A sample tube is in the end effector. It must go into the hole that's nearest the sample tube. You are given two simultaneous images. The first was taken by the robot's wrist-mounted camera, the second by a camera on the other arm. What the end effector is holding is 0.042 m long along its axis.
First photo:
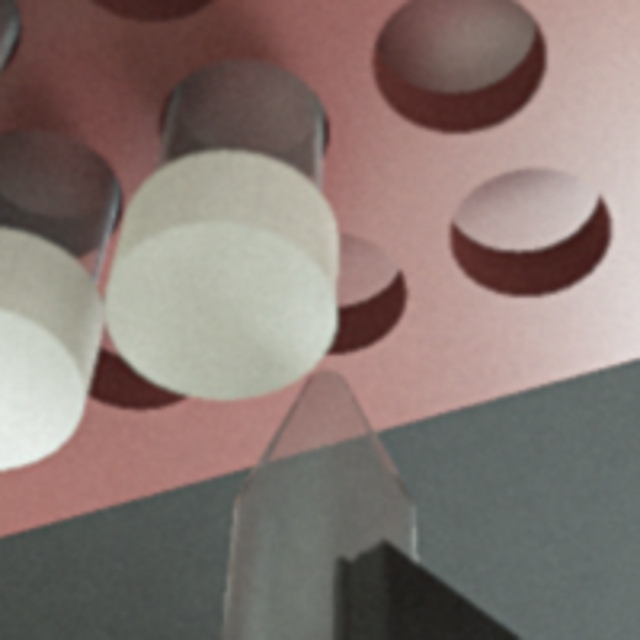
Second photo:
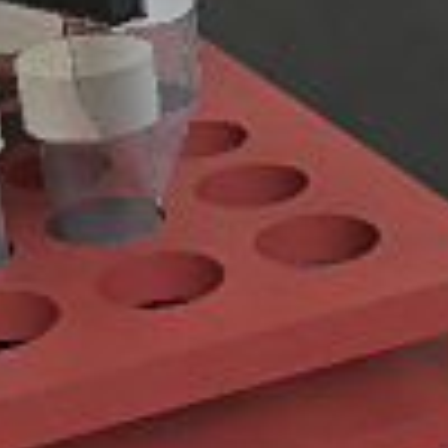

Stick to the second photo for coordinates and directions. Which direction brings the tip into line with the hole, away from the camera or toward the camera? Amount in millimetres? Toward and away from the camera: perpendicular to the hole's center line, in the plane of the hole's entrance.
0.2 mm toward
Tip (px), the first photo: x=326, y=384
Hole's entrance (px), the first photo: x=327, y=295
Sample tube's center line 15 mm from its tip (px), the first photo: x=324, y=528
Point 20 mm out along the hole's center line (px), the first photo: x=324, y=460
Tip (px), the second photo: x=151, y=193
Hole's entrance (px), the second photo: x=160, y=278
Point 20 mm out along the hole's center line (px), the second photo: x=143, y=131
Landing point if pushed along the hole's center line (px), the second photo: x=160, y=277
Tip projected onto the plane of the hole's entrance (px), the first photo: x=328, y=294
